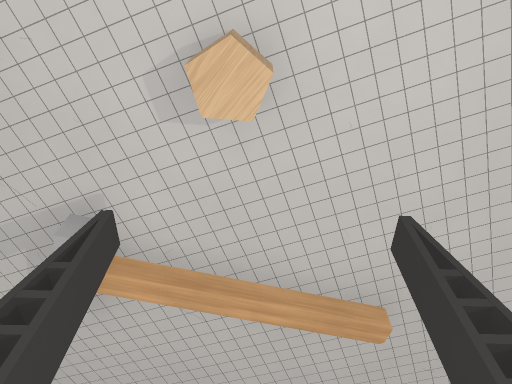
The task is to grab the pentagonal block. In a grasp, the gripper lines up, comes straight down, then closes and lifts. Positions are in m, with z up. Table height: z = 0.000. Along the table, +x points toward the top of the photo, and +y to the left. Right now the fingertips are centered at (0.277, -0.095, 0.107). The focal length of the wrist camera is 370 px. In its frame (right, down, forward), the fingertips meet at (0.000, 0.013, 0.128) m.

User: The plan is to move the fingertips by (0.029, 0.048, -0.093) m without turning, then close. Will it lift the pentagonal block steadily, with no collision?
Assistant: No

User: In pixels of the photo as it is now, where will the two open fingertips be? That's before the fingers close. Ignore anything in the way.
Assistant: (73, 76) and (257, 79)
